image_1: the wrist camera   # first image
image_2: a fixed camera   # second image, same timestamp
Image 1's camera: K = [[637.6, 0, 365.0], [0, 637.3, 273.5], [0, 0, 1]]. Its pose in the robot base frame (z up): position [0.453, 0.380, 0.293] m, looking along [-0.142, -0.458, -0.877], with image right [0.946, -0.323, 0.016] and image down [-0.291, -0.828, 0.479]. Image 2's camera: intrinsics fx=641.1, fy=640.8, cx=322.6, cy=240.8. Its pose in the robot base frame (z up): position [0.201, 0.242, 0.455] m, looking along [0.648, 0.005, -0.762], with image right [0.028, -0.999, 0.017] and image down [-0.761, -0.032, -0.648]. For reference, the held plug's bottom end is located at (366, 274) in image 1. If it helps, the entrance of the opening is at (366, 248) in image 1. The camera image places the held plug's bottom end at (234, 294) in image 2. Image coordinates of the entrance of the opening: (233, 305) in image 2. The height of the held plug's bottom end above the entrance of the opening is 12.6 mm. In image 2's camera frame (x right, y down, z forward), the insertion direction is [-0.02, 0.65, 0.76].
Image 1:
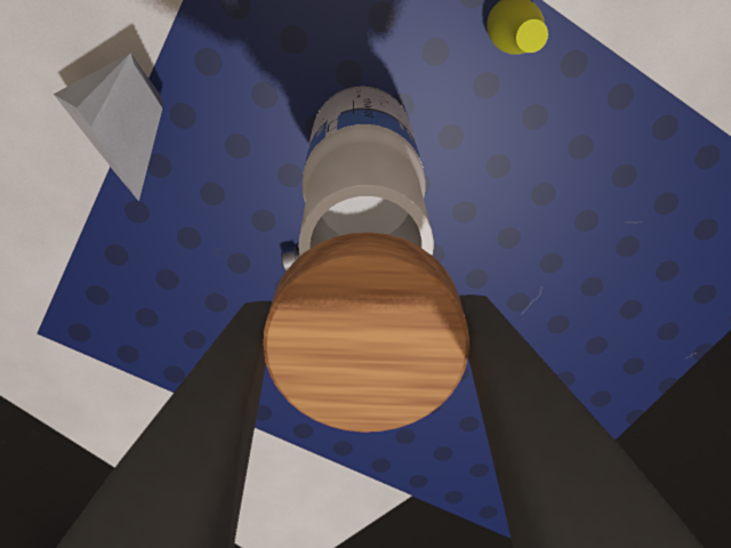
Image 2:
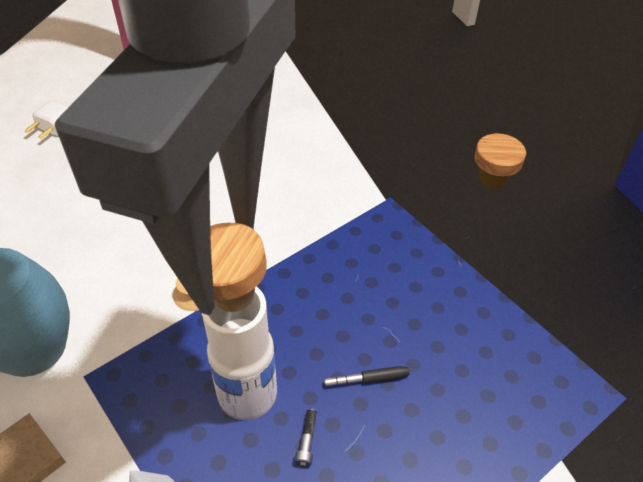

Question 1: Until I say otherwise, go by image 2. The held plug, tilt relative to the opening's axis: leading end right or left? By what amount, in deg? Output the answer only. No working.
4° right

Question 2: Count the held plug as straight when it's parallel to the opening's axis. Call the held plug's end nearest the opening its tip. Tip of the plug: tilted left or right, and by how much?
Right by 4°

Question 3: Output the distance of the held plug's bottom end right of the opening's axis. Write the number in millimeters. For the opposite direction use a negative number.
1

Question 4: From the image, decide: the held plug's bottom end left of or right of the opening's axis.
right

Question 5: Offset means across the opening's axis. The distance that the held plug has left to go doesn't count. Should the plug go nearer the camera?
No

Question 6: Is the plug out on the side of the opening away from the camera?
No

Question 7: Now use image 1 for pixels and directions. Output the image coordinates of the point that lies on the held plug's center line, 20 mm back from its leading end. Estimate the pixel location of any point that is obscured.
(366, 307)

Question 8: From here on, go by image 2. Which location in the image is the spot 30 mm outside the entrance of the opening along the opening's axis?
(229, 276)

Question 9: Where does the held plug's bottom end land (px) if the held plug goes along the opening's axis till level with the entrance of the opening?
(236, 306)

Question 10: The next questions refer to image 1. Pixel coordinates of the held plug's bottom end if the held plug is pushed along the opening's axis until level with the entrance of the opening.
(366, 253)

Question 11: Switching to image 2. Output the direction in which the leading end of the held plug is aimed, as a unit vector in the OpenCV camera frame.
[0.05, 0.65, 0.76]

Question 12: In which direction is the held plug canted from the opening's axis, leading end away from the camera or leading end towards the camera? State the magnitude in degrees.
1° towards

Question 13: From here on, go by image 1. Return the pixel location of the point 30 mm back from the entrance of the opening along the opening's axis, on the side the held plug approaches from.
(368, 300)
